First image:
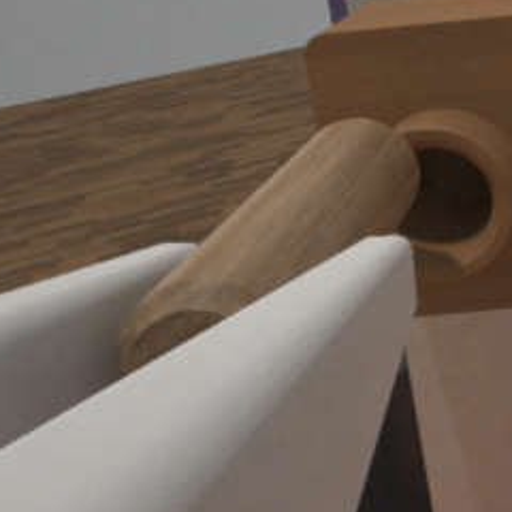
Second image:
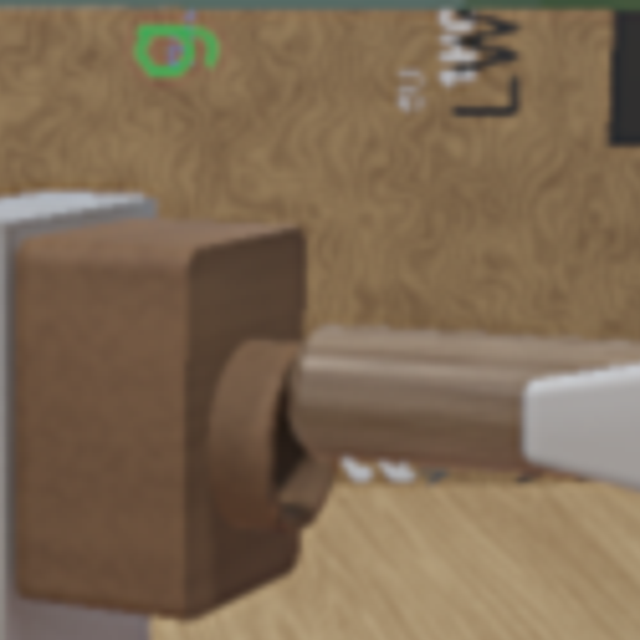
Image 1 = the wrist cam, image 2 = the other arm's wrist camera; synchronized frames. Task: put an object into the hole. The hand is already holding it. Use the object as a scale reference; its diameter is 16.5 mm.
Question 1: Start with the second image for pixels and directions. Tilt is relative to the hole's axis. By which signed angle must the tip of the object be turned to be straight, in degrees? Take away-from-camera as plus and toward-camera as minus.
+4°
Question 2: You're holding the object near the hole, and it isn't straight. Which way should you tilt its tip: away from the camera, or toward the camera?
away
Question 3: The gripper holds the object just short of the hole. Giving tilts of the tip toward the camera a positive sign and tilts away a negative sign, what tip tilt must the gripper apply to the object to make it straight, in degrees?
-4°
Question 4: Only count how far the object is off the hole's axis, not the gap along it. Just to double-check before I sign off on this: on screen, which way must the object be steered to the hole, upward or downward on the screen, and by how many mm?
Downward, 6.1 mm
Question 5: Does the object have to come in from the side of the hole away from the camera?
No
